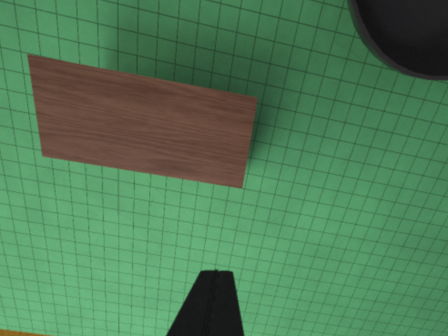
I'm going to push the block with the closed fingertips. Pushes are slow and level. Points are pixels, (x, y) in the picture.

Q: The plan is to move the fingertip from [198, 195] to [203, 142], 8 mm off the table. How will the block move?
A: It slides, and turns counterclockwise by about 20° (seen from above).
